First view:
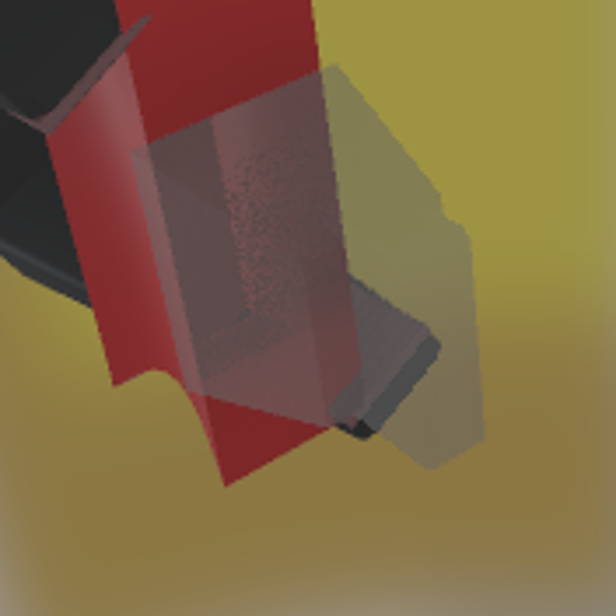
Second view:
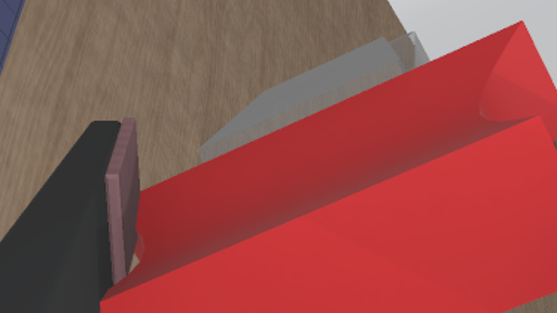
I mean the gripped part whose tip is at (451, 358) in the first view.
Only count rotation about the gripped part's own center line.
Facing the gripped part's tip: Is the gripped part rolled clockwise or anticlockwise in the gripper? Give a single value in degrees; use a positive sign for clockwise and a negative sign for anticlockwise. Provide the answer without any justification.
+28
